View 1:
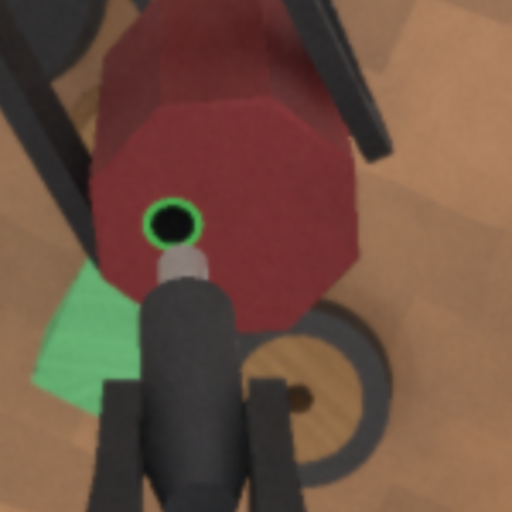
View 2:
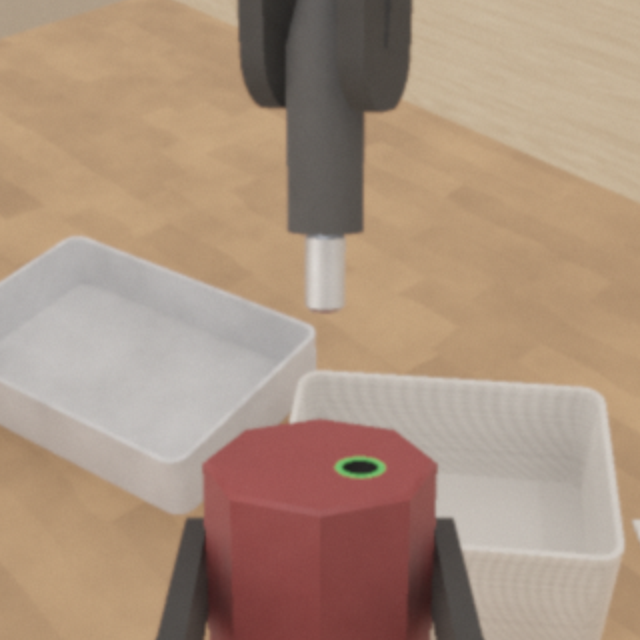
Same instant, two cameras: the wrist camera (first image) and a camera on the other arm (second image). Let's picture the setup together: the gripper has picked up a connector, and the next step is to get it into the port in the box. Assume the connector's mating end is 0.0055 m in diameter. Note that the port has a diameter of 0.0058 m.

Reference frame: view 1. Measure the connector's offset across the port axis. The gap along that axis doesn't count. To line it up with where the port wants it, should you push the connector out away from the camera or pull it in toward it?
Push out

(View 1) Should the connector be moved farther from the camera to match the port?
Yes

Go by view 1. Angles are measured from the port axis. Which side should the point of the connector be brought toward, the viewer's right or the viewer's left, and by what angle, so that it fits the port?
The viewer's right, 2°

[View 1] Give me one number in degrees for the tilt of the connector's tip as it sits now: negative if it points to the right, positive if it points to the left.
+2°

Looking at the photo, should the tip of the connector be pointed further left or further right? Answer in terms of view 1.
It should be pointed further right.

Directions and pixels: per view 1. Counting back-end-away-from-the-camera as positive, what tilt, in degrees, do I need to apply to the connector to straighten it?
-5 degrees

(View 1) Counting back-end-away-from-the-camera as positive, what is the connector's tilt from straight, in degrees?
5 degrees

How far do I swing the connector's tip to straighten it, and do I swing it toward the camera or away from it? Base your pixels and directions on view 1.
5°, away from the camera

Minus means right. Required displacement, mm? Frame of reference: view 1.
1.2 mm

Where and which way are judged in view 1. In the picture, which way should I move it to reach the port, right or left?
left

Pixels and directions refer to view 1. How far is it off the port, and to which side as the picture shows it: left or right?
1.2 mm to the right
